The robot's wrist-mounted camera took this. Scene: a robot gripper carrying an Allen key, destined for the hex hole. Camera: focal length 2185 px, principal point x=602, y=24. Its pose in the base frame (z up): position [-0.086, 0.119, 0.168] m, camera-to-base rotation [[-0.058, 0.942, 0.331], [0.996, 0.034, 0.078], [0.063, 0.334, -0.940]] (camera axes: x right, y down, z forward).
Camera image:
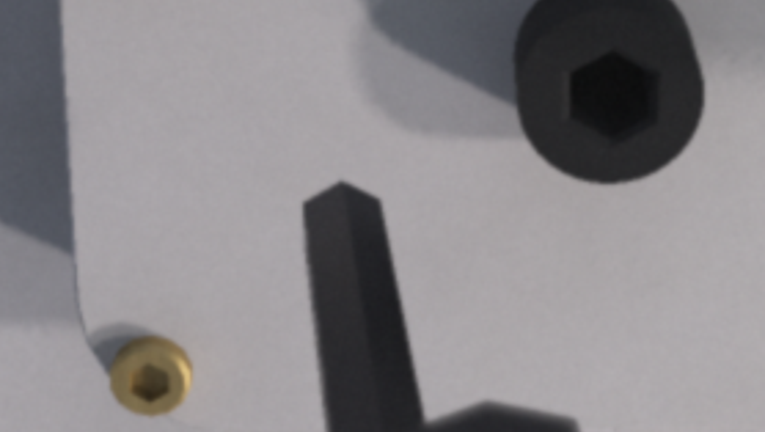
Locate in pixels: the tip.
x=341, y=218
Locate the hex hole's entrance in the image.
x=610, y=97
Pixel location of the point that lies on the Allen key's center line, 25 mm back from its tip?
x=370, y=402
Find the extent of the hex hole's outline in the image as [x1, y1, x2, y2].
[569, 55, 652, 138]
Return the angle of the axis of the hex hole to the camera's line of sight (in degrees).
22°
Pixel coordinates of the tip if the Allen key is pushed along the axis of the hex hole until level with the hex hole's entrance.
x=347, y=170
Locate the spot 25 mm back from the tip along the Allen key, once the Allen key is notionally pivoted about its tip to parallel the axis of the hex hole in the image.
x=319, y=406
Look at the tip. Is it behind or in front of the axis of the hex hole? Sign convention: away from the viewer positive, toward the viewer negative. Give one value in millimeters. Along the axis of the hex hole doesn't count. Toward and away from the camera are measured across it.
4.9
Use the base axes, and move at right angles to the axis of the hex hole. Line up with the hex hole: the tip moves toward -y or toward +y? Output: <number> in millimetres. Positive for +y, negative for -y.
18.1
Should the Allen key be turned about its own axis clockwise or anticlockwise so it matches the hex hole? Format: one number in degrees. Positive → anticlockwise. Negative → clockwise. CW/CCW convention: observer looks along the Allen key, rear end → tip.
0
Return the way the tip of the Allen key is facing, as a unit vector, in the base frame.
[0.01, -0.11, -0.99]
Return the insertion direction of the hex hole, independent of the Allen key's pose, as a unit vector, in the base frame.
[0.00, 0.00, -1.00]
